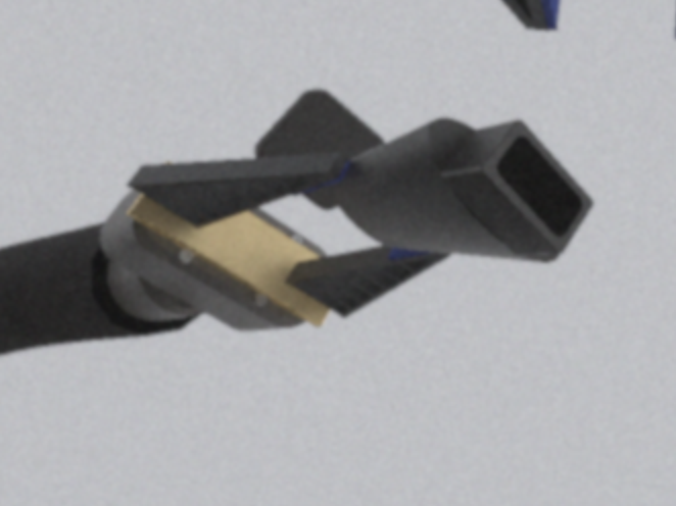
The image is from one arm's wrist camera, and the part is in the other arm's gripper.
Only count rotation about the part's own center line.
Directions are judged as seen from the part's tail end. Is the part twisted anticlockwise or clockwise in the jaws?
anticlockwise
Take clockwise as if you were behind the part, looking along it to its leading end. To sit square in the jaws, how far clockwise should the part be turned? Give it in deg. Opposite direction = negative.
9
